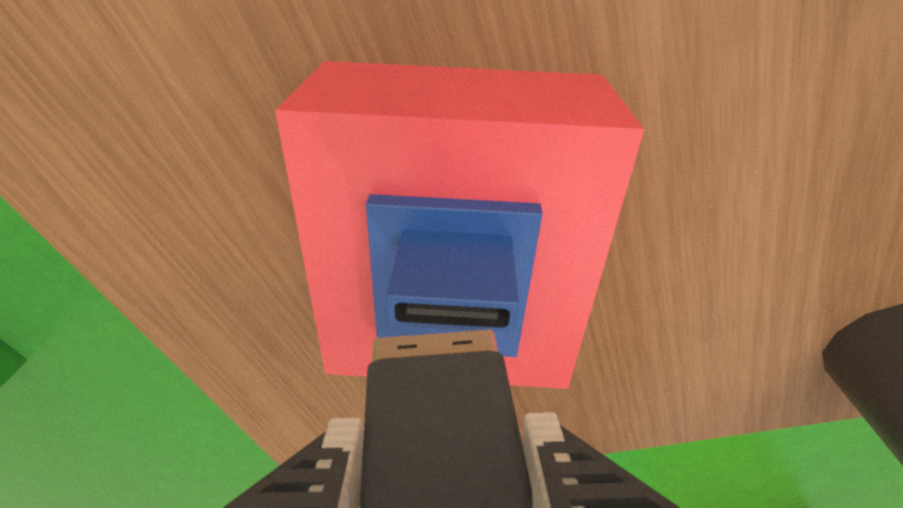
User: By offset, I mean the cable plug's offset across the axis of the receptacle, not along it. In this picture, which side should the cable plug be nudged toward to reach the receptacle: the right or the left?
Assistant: It should be nudged toward the right.
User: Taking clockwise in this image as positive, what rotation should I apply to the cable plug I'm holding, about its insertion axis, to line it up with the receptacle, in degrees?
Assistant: +3°
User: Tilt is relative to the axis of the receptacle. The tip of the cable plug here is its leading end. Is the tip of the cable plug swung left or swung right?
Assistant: It's swung left.
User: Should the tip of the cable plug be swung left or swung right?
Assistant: It should be swung right.
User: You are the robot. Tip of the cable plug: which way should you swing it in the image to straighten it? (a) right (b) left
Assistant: a
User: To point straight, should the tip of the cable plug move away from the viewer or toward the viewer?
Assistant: away
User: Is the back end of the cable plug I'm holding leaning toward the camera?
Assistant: No.
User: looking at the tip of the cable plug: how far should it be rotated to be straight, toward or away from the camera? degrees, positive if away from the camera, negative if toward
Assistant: +4°
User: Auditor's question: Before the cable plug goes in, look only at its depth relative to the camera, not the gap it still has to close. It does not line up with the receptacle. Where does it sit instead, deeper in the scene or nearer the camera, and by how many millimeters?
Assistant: Deeper in the scene, 1.0 mm
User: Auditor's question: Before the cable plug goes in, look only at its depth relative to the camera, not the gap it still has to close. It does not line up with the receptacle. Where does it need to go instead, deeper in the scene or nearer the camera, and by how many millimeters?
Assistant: Nearer the camera, 1.0 mm
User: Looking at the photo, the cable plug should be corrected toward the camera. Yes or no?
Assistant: Yes
